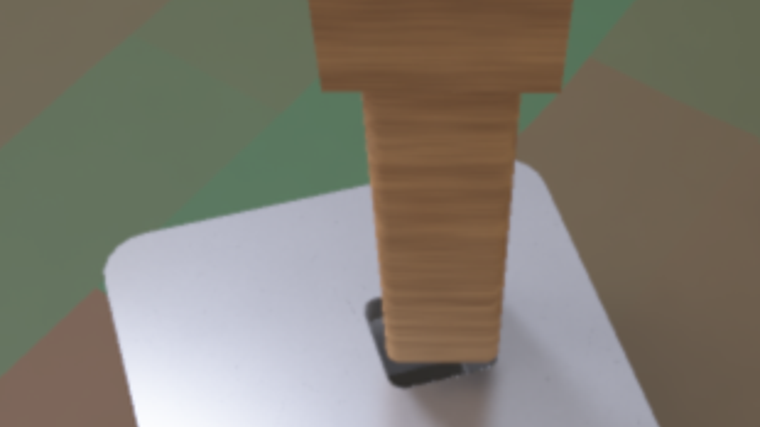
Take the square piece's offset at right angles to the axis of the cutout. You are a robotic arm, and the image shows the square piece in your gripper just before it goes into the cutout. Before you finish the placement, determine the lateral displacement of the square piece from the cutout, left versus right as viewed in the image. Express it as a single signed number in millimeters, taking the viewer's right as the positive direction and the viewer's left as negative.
+1.9 mm
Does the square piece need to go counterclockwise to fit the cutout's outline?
Yes
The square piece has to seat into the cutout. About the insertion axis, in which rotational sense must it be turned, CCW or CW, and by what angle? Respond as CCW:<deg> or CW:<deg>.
CCW:17
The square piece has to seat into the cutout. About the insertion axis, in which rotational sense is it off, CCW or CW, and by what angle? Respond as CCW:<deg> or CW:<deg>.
CW:17
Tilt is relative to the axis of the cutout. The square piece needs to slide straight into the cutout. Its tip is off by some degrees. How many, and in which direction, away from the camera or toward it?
6 degrees, away from the camera.
